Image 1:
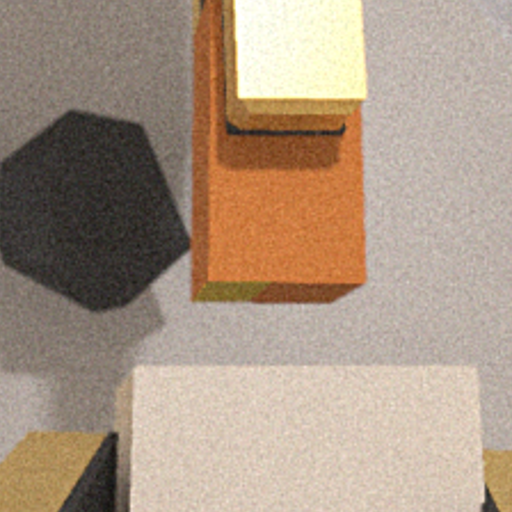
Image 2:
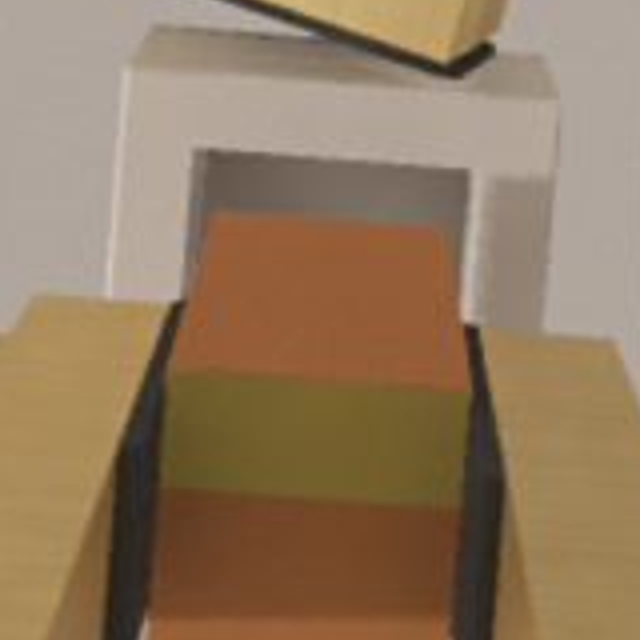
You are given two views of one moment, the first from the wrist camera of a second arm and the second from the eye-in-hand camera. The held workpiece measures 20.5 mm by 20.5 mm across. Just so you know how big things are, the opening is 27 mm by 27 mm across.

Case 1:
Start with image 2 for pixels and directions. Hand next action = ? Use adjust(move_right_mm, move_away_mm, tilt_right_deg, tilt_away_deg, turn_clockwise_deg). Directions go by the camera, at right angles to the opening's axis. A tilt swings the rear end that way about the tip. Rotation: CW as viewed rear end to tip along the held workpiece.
adjust(0.1, 0.6, 0, 0, 0)

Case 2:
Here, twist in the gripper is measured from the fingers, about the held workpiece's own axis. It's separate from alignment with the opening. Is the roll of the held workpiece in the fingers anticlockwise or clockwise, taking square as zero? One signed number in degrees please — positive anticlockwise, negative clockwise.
0
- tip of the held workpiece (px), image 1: (274, 293)
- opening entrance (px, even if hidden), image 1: (278, 377)
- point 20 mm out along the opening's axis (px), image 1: (277, 229)
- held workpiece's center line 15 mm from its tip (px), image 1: (273, 185)
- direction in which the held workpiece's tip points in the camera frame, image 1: [0.02, 0.96, -0.28]
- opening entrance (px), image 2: (325, 302)
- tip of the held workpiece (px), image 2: (322, 335)
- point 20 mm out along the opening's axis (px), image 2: (319, 376)
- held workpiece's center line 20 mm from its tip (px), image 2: (315, 418)
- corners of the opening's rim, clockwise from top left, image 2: (192, 146), (482, 170), (458, 458), (169, 435)
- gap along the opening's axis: 11 mm
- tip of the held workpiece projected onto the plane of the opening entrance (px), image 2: (325, 296)
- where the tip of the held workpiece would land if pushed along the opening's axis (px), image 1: (274, 377)
